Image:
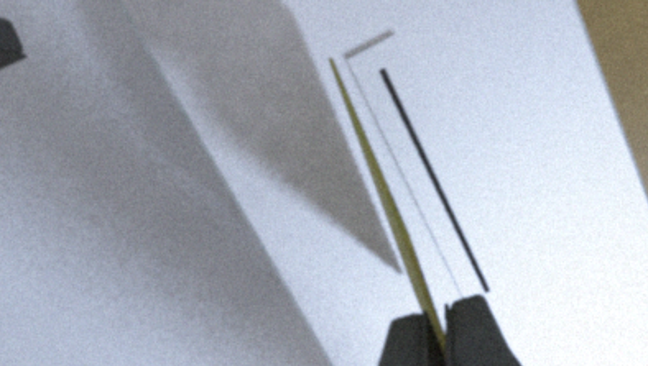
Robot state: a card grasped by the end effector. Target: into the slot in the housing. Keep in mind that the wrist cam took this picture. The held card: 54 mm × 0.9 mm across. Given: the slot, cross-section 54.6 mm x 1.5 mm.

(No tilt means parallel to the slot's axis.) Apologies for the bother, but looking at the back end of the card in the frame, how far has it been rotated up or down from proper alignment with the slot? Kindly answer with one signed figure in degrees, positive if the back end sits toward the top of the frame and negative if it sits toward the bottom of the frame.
-9°
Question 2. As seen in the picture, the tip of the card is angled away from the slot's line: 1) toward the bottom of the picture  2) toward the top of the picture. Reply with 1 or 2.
2
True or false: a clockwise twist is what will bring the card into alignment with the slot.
False
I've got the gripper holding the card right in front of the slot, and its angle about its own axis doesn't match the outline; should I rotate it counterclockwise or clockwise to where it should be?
Rotate it 7° counterclockwise.
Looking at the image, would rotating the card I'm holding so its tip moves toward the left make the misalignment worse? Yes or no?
Yes
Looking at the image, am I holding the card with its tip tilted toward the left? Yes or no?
Yes
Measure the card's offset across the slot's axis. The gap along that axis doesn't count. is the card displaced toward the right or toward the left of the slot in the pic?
toward the left
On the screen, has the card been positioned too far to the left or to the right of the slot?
It has been positioned too far to the left.
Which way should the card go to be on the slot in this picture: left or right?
right
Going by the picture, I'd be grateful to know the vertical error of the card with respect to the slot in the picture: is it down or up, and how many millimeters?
Up, 2.6 mm
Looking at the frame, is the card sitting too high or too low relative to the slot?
Too high
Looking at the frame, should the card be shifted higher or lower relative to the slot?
Lower
